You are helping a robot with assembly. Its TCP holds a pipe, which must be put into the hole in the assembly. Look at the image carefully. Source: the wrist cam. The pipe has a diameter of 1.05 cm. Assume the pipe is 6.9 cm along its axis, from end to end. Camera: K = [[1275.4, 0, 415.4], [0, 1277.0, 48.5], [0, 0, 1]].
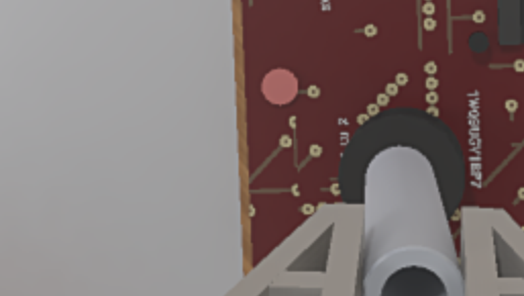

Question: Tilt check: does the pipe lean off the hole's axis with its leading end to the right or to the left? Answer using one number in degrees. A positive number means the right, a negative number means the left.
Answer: -3.6
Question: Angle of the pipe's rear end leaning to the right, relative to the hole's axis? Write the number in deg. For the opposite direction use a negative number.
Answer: 3.6
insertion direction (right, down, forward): [0.03, -0.06, 1.00]
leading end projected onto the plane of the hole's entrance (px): (403, 167)
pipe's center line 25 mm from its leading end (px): (403, 212)
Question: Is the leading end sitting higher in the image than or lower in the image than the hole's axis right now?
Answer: higher
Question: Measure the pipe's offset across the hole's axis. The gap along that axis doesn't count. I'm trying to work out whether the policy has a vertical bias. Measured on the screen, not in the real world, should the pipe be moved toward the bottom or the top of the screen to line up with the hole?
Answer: Bottom
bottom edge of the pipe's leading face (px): (400, 214)
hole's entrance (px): (401, 178)
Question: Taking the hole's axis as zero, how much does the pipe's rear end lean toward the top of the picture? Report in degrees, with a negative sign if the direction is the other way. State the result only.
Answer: -0.2
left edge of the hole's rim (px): (368, 178)
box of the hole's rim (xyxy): [368, 145, 434, 211]
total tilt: 3.6°
